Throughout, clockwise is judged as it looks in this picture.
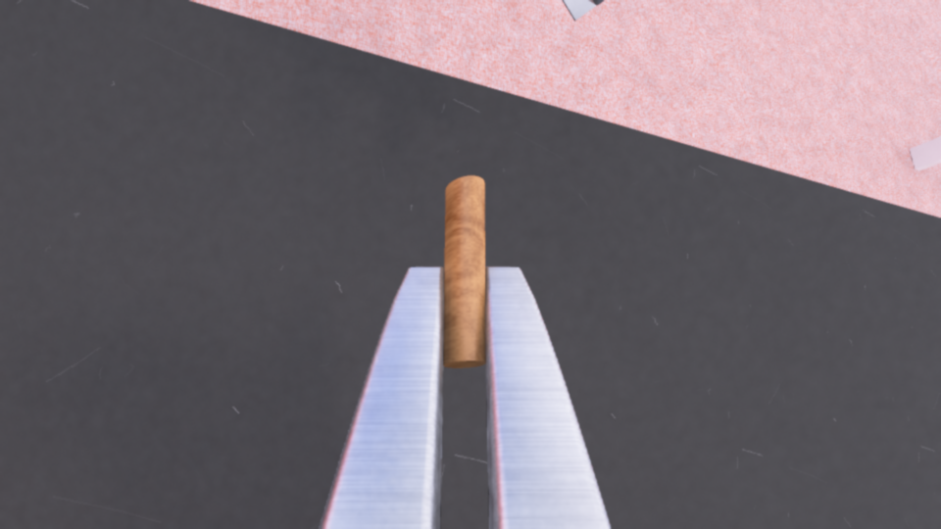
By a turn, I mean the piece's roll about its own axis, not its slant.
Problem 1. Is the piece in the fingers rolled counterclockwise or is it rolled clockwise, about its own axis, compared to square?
Clockwise
